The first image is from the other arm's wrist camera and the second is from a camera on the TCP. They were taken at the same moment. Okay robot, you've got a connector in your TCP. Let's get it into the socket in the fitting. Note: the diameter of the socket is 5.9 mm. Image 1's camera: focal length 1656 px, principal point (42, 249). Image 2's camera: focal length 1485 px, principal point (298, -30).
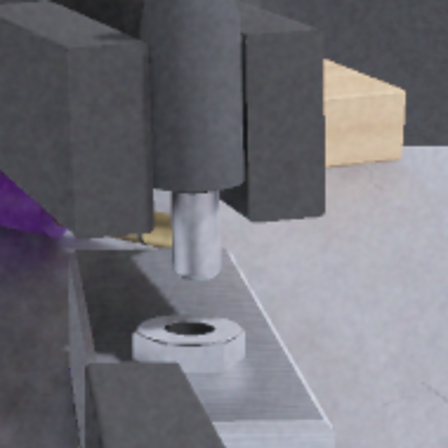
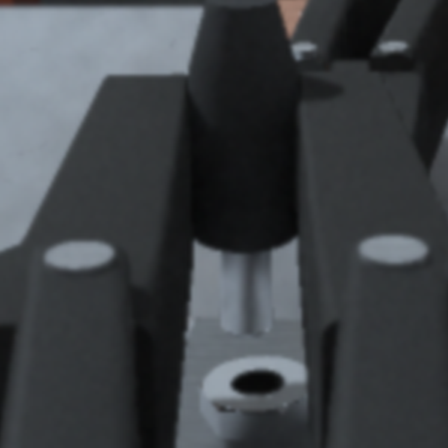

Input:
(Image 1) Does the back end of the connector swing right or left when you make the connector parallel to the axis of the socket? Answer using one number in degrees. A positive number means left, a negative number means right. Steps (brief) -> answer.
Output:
Tip at (197, 276)
20 mm back along its center line: (192, 102)
If it were straight, that would be at (199, 101)
The difference has a component of 6.7 px left
At about 9.03 px/mm, that's 6.7 / 9.03 = 0.7 mm
Its back end leans asin(0.7 / 20) = 2° that way, so its tip points right
So: -2
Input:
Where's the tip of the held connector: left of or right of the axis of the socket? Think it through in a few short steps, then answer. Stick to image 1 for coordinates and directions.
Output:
Tip at (197, 276), socket at (189, 328)
Gap along the axis ≈ 6.2 mm
Pushed straight in, it lands at (196, 328)
Its miss has a component of 7.0 px right
Scale that way ≈ 8.75 px/mm
Offset = 7.0 / 8.75 = 0.8 mm
So: Right
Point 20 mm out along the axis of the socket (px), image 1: (191, 156)
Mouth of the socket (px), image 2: (257, 382)
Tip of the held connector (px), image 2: (246, 330)
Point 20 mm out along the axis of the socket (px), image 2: (247, 206)
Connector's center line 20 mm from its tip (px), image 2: (244, 149)
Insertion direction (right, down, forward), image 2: [0.05, 0.97, 0.22]
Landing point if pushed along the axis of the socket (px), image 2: (249, 384)
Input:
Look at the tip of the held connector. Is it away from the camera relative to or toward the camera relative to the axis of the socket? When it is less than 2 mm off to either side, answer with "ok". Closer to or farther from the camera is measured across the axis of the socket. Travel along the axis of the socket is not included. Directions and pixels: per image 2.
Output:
ok
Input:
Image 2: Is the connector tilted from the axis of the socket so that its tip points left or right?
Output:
Left
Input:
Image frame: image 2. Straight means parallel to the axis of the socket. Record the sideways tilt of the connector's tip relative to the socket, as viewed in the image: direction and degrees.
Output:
Left, 2°
